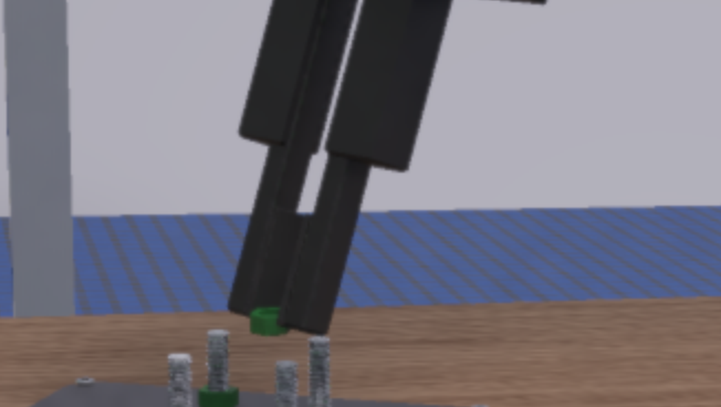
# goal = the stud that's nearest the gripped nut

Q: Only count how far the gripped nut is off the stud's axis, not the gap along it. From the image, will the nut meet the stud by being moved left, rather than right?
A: No

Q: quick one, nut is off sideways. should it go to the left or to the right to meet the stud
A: to the right
